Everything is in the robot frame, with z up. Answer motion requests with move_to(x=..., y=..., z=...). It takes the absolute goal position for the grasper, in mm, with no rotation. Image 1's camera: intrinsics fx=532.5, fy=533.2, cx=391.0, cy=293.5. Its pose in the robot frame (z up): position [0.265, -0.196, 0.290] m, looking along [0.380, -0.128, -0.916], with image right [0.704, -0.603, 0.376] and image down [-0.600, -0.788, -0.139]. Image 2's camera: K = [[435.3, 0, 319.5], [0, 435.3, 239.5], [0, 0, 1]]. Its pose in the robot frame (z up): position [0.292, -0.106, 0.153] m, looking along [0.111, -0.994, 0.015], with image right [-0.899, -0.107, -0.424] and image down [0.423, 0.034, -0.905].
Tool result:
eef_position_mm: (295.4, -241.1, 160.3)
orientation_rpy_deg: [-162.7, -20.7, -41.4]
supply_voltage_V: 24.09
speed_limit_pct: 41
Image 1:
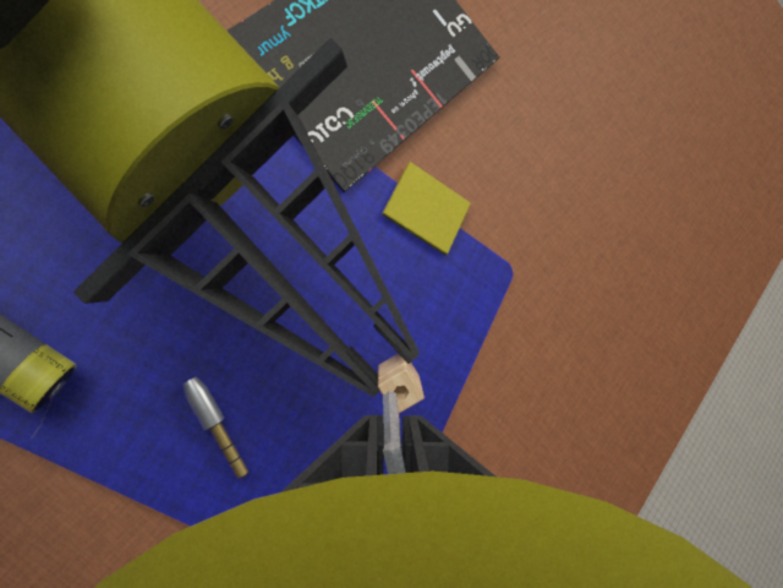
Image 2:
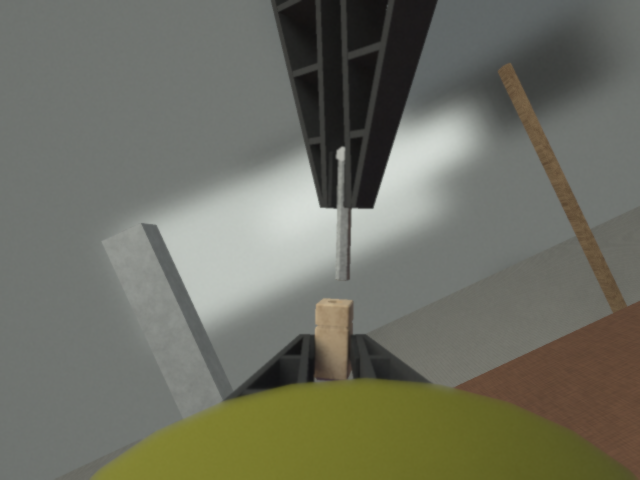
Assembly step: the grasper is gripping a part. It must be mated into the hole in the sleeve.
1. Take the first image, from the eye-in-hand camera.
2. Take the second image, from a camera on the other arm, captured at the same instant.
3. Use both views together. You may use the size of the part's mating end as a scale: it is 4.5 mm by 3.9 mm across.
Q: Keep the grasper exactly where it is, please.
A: move_to(x=295.4, y=-241.1, z=160.3)

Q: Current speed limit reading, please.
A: 41%
